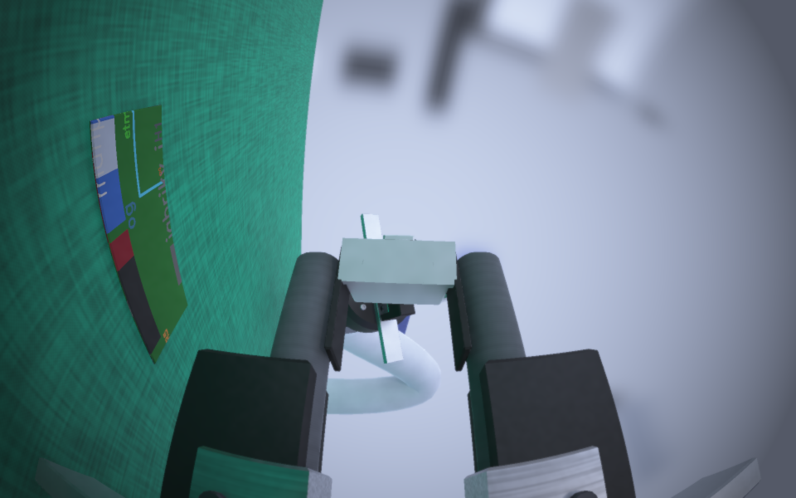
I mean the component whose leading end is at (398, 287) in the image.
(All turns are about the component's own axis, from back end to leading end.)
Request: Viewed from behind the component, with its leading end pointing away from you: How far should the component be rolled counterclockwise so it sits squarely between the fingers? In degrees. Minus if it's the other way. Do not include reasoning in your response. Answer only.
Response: 2
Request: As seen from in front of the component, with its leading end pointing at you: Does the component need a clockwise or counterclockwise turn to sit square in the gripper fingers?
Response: clockwise
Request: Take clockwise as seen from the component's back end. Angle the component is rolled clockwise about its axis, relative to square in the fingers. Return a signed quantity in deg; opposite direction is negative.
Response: 2
